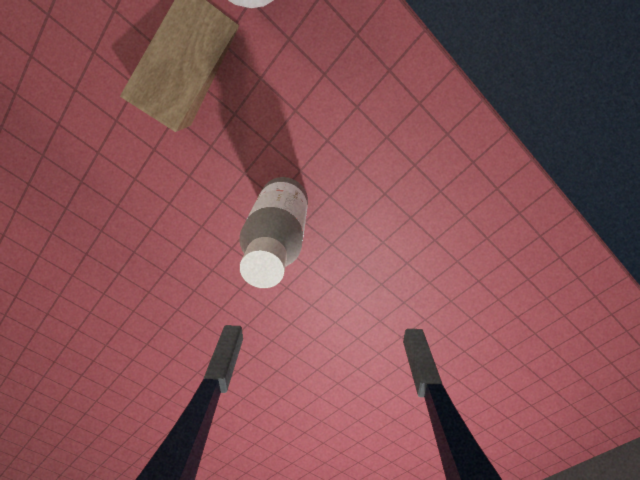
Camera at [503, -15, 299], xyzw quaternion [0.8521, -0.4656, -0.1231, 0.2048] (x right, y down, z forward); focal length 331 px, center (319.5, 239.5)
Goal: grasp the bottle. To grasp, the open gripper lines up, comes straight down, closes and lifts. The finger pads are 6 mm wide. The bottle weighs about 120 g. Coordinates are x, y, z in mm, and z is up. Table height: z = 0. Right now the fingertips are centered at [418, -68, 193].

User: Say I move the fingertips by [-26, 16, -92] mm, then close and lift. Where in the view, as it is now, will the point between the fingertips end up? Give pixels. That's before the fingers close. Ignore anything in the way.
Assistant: [284, 252]

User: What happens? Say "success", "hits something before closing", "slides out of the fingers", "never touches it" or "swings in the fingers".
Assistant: success

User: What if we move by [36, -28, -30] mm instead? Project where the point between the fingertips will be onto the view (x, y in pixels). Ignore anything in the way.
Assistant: [413, 267]

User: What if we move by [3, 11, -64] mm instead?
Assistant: [312, 243]

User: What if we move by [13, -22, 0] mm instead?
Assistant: [383, 336]

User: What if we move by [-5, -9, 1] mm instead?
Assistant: [335, 352]

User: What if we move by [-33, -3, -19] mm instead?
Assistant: [293, 350]

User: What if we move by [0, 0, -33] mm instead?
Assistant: [323, 288]

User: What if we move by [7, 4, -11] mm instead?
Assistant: [323, 301]

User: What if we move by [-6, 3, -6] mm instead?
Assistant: [310, 328]
